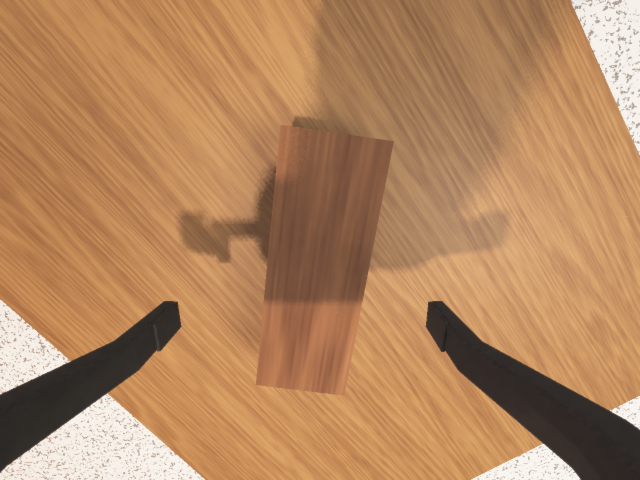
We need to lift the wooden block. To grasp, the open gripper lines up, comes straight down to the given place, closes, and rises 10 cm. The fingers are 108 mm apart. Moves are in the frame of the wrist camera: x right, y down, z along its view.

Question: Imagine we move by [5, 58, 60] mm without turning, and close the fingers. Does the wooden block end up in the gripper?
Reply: No
